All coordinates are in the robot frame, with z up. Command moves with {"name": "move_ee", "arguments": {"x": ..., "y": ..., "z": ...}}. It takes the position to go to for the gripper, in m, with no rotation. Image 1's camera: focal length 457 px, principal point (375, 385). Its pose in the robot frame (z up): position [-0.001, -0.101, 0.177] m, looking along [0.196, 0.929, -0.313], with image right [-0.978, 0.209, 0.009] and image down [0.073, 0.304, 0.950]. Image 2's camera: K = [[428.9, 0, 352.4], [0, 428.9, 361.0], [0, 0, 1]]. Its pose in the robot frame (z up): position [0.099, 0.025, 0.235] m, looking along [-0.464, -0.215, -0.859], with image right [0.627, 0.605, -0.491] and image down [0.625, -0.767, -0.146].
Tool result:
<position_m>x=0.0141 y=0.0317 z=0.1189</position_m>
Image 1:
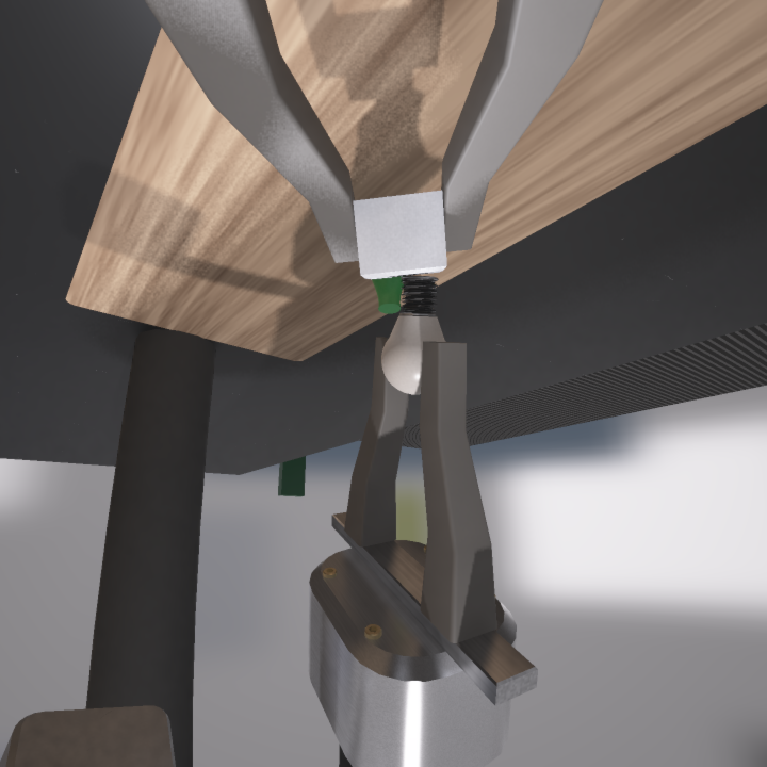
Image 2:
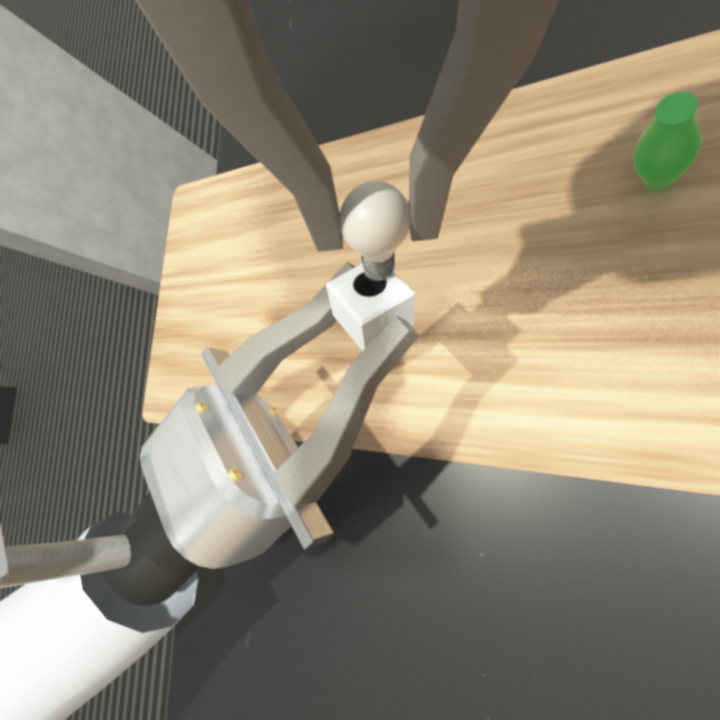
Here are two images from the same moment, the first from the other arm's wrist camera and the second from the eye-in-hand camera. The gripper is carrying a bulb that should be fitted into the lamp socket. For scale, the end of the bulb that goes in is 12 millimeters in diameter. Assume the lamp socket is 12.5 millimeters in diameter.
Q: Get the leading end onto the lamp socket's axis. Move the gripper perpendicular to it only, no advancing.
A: {"name": "move_ee", "arguments": {"x": 0.0169, "y": 0.0258, "z": 0.1224}}
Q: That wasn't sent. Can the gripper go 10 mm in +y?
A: {"name": "move_ee", "arguments": {"x": 0.0141, "y": 0.0417, "z": 0.1189}}
